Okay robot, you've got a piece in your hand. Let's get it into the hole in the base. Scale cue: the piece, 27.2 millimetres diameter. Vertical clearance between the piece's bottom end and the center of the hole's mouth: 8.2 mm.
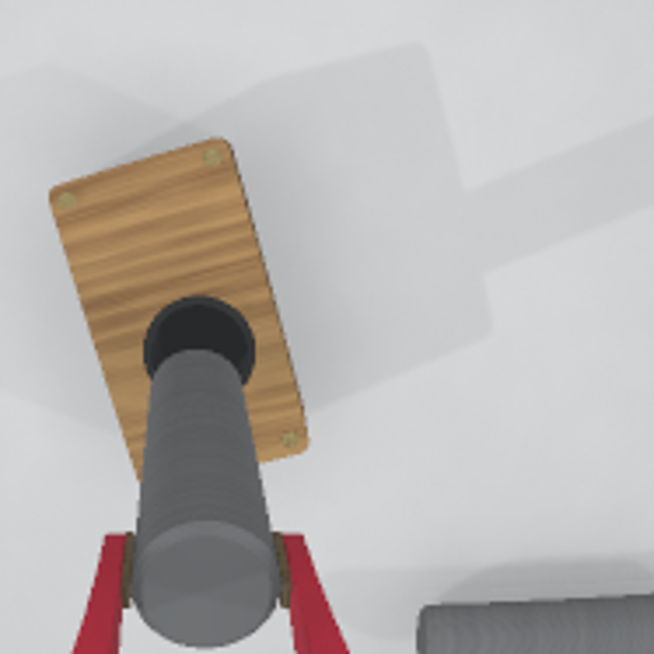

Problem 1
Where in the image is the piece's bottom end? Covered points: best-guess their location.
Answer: [196, 391]

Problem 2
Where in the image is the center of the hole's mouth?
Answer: [199, 353]

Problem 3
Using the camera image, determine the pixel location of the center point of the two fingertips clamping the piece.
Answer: [203, 543]

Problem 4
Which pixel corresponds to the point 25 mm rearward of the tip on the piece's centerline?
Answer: [197, 421]

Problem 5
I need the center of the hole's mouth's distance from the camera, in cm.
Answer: 26.5 cm

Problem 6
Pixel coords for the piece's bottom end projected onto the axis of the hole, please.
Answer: [197, 359]

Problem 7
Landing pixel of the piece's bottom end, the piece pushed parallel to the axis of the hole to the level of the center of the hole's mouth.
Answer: [198, 384]

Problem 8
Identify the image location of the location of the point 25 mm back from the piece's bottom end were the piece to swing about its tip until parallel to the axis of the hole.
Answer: [190, 417]

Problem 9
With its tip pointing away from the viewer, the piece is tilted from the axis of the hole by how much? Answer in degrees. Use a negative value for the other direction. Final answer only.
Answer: -1.4

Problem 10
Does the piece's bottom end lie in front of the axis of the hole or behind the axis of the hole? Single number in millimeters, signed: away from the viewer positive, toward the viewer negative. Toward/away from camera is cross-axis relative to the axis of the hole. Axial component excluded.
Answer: 9.4

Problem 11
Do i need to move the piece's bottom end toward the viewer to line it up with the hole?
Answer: yes

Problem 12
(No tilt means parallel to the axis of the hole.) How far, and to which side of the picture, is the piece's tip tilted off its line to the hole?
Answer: 5.3° to the left
